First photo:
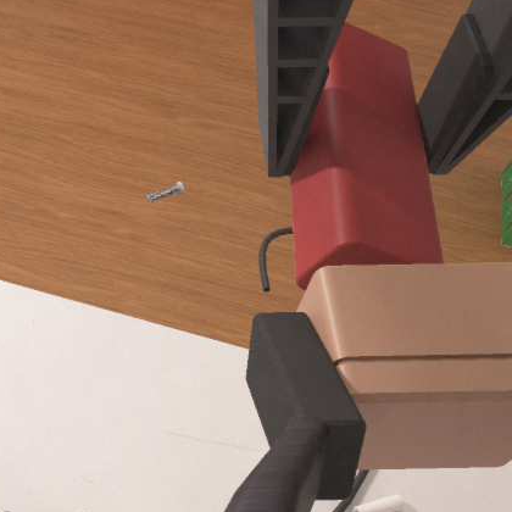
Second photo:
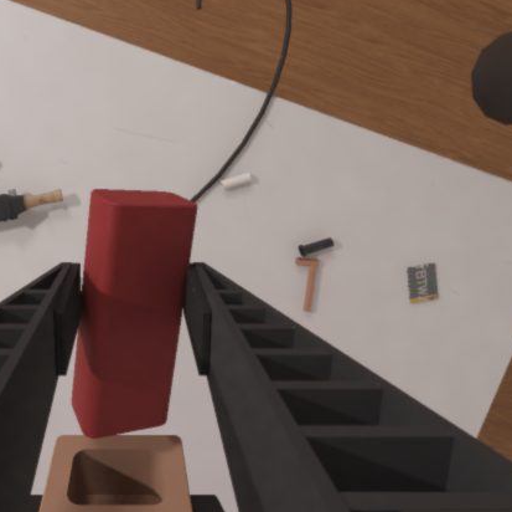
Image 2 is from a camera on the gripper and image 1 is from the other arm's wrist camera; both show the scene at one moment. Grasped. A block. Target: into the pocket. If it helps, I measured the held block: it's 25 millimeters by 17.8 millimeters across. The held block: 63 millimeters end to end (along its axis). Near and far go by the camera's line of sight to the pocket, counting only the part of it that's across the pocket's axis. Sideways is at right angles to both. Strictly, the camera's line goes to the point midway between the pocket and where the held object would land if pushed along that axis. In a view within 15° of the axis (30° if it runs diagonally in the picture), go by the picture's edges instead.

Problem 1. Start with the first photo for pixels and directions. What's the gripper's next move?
Tilt the block's tail end 6° left and 3° towards the camera, pivoting on its tip. Twist it 22° clockwise, as seen from its tail end. Shift the block 3.9 mm right and 8.4 mm towards the camera. Then guide it straight in.
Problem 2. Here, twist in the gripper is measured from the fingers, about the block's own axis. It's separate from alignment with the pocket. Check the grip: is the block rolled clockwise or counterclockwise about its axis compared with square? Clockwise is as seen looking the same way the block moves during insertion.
Counterclockwise
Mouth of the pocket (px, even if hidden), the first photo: [400, 312]
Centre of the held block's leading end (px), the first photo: [369, 282]
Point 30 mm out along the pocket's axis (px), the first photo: [366, 181]
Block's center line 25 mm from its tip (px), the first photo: [358, 184]
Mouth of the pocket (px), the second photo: [117, 475]
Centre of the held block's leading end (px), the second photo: [118, 411]
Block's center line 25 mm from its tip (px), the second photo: [127, 331]
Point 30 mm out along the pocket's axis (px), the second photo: [116, 375]
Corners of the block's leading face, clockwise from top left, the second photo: [70, 399], [144, 387], [169, 424], [86, 440]
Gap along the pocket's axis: 12.5 mm
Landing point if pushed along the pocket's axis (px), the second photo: [118, 449]
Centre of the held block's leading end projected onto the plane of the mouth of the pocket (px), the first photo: [383, 337]
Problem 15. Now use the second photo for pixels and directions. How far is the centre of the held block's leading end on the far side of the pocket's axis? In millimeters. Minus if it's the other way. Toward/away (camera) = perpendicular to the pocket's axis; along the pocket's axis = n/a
9.2
